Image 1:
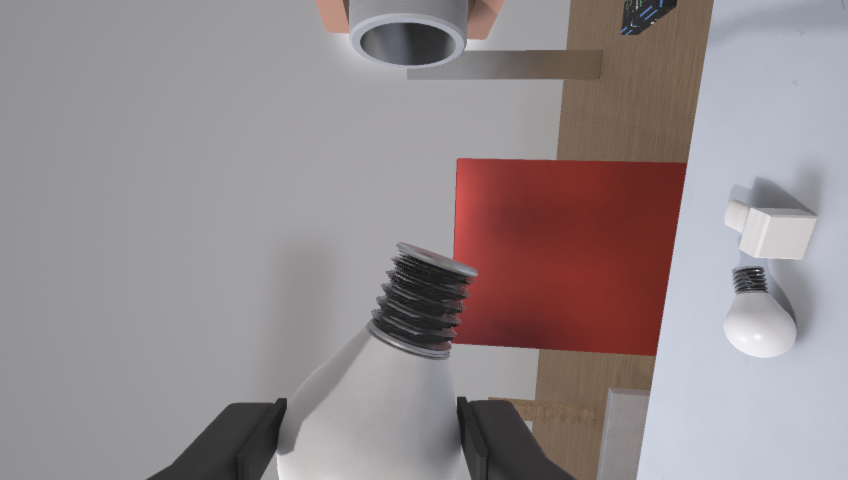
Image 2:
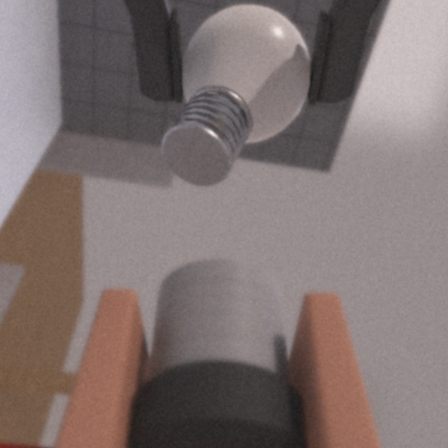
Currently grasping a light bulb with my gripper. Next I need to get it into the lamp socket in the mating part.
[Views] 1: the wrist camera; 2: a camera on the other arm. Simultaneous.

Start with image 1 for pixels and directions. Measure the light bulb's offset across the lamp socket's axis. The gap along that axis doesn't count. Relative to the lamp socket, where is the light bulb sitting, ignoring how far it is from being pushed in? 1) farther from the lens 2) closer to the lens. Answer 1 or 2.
1

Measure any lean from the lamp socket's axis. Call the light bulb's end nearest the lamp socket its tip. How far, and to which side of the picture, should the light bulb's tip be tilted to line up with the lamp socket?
19° to the left

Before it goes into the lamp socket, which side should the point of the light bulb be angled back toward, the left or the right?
It should be angled back toward the left.

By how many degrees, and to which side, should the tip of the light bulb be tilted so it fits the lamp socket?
19° to the left

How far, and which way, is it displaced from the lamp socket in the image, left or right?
5.2 mm right

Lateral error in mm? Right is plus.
5.2 mm
